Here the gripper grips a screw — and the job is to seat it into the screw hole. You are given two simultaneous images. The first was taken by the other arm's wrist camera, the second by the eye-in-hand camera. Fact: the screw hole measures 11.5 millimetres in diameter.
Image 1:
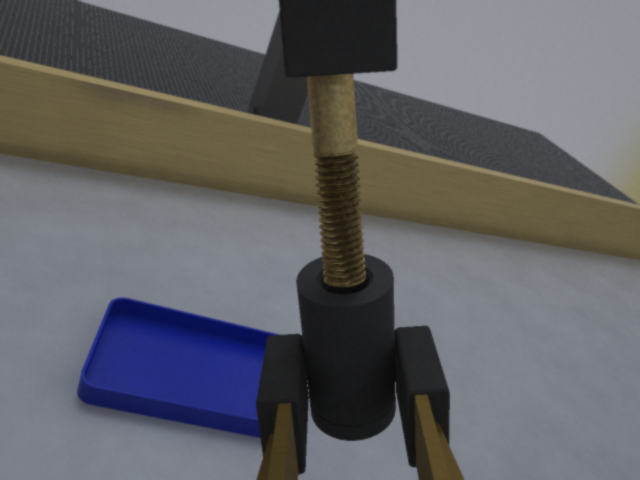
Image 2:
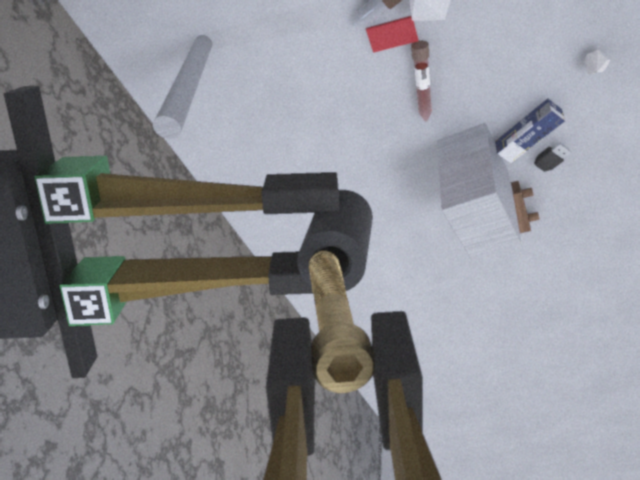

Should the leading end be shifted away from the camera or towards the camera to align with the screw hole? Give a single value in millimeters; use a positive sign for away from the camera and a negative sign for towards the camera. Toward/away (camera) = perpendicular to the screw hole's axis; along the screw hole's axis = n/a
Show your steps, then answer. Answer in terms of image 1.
Image 1: leading end at (344, 279), screw hole at (344, 277)
Image 2: leading end at (323, 264), screw hole at (331, 263)
Let g be the gap along the axis, d the offset away from image 1's camera, and s the offset to the right in image 1
s ≈ 0.0 mm
In image 1 it looks -0.5 mm out along the axis: 0.83 g + 0.56 d = -0.5
In image 2 it looks -2.4 mm across the axis (right is positive): 0.96 d + 0.26 s = -2.4
Solving: g = 1.1 mm, d = -2.5 mm
Answer: 2.5

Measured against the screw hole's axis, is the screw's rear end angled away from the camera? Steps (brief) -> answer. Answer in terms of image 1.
If it were straight, the screw would be seen about 56° from end-on
It's seen about 68° from end-on
Its rear end leans 68 - 56 = 12° away from the camera, so its leading end points towards the camera
Answer: yes
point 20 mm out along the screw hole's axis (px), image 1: (339, 201)
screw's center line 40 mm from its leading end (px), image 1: (332, 103)
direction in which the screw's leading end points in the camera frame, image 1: [0.07, 0.95, 0.30]
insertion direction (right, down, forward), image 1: [0.06, 0.87, 0.49]
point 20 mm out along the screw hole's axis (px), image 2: (323, 292)
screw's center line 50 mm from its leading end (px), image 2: (340, 348)
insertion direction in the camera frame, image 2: [0.11, -0.39, 0.91]
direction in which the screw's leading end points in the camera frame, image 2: [-0.11, -0.38, 0.92]
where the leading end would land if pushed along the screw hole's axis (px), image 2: (324, 262)
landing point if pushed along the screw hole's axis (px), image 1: (345, 283)

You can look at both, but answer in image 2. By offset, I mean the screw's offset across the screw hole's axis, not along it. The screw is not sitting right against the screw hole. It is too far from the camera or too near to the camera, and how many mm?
Too far from the camera, by 0.7 mm.

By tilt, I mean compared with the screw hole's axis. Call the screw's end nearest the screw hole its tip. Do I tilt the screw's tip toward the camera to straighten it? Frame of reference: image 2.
Yes.
